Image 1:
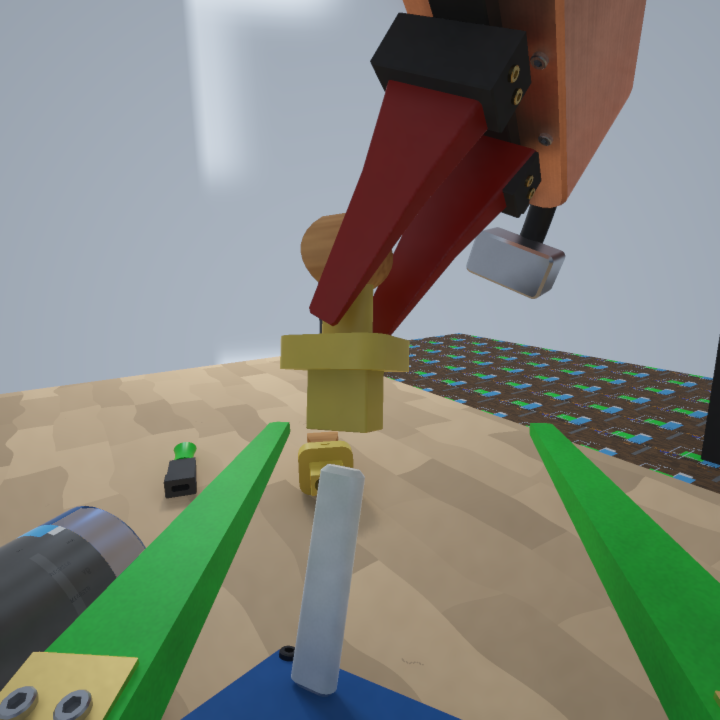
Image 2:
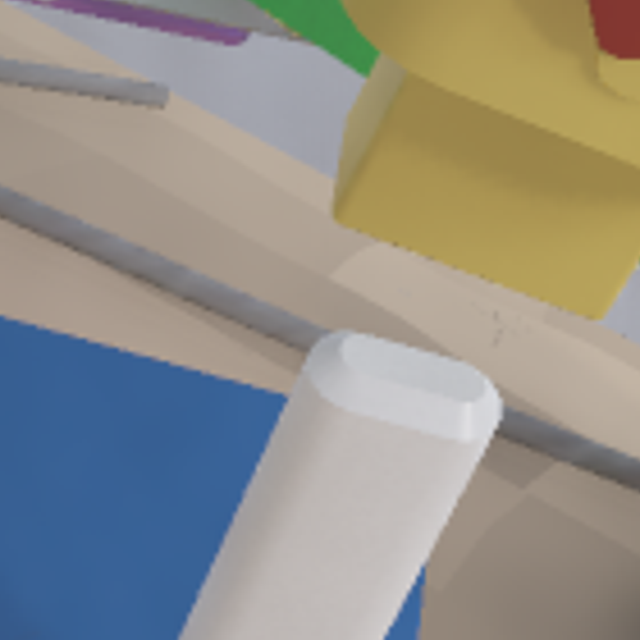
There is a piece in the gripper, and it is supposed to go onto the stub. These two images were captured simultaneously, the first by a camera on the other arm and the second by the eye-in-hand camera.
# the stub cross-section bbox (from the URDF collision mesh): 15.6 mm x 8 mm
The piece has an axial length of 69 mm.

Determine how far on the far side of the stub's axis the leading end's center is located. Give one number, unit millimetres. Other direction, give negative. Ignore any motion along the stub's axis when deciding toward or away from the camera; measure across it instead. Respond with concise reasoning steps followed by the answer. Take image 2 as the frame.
Image 2: leading end at (471, 217), stub at (414, 368)
Image 1: leading end at (344, 429), stub at (343, 467)
Let g be the gap along the axis, d the offset away from image 2's camera, and s the offset to the right in image 2
s ≈ -1.1 mm
In image 2 it looks 11.4 mm out along the axis: 0.72 g + 0.69 d = 11.4
In image 1 it looks 12.0 mm out along the axis: 0.99 g - 0.1 d + 0.08 s = 12.0
Solving: g = 12.6 mm, d = 3.4 mm
So: 3.4
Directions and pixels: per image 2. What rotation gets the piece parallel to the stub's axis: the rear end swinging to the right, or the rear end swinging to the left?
left
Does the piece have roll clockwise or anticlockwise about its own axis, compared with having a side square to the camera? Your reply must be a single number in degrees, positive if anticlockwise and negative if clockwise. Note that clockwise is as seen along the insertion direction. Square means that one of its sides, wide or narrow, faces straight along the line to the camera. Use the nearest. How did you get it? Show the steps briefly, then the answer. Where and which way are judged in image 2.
Across its leading end, its midline runs from (336, 166) to (600, 267)
Square to the camera, that would run from (345, 145) to (597, 290)
So it's rolled about 16° anticlockwise
So: 16
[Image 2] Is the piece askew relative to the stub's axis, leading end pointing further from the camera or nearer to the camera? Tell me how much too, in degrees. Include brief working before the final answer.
Leading end at (471, 217)
10 mm back along its center line: (530, 115)
If it were straight, that would be at (519, 119)
The difference has a component of 9.5 px further from the camera
At about 8.24 px/mm, that's 9.5 / 8.24 = 1.2 mm
Its rear end leans asin(1.2 / 10) = 7° that way, so its leading end points nearer to the camera
So: nearer, 7 degrees
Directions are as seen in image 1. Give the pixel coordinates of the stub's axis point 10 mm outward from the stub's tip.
(347, 437)
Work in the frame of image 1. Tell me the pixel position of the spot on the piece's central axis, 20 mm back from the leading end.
(346, 367)
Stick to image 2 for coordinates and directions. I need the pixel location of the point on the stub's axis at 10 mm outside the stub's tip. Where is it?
(459, 276)
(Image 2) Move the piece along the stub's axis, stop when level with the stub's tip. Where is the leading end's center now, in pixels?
(415, 332)
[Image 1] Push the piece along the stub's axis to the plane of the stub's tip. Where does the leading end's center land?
(339, 468)
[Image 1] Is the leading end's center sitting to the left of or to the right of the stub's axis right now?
left
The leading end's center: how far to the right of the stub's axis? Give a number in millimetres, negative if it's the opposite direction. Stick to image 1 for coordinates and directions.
-1.3
